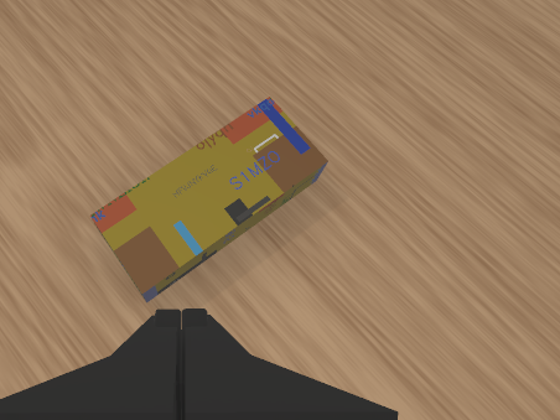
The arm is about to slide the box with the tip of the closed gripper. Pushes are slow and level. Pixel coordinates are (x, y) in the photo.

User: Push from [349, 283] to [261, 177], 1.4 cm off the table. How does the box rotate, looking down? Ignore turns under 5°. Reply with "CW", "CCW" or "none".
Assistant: CCW
